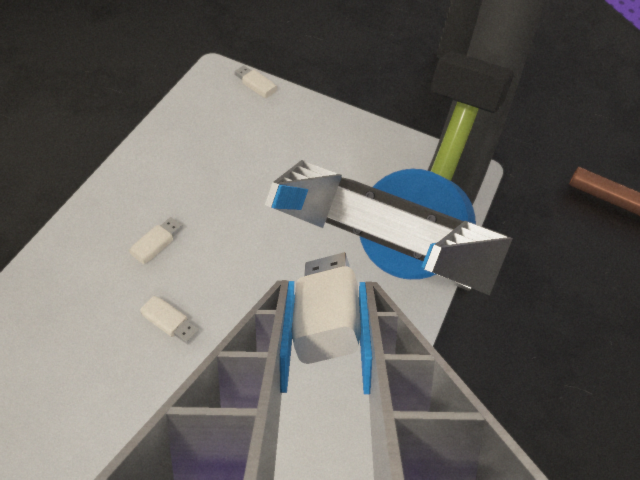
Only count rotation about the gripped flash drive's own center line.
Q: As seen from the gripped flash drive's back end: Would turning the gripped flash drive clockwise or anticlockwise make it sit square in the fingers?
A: Clockwise
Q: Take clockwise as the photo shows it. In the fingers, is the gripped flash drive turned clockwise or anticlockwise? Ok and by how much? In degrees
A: 17° anticlockwise
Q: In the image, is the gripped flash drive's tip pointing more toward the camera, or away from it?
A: Away
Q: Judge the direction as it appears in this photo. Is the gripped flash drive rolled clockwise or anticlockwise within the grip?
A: Anticlockwise
